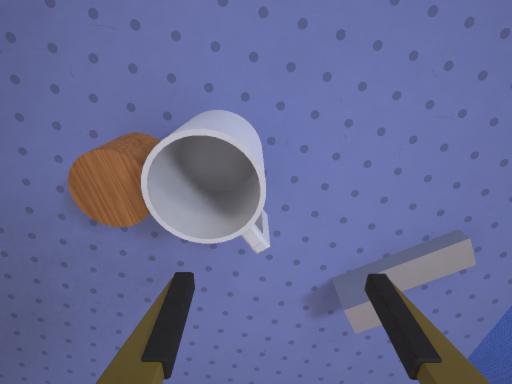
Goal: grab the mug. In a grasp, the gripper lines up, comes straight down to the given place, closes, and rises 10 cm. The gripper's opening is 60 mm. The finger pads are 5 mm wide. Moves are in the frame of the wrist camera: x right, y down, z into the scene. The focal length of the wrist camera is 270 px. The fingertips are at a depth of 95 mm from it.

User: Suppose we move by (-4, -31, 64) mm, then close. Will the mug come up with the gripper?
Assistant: No.

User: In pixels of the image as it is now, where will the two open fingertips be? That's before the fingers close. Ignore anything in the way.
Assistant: (212, 191) and (314, 192)

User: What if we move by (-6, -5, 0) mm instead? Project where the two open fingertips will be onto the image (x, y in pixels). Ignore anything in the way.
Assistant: (178, 267) and (348, 268)

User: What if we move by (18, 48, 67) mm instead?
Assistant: (249, 323) and (349, 323)

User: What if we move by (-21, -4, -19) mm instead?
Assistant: (104, 290) and (319, 291)

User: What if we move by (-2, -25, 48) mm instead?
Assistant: (211, 202) and (324, 203)

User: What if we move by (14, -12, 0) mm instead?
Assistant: (234, 245) and (404, 246)

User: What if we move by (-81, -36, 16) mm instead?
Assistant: (5, 179) and (153, 181)

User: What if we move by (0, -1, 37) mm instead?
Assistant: (211, 253) and (335, 254)

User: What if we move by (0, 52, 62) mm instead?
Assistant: (218, 334) and (322, 335)
